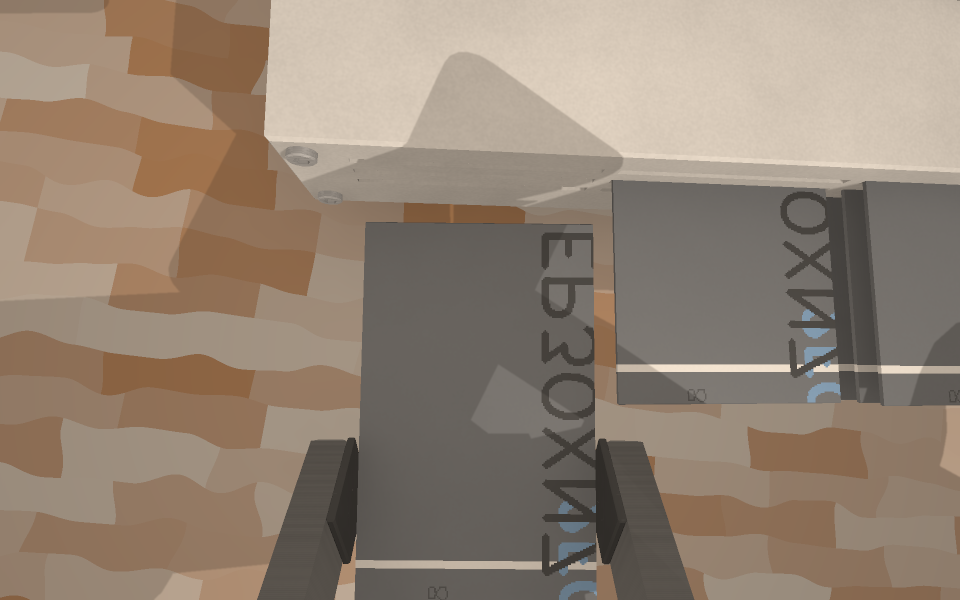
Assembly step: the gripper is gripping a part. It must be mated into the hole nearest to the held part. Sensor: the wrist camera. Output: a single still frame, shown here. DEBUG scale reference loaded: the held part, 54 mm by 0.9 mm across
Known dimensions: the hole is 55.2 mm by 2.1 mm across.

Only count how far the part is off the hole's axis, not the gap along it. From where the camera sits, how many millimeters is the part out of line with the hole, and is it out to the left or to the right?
1.2 mm, to the right
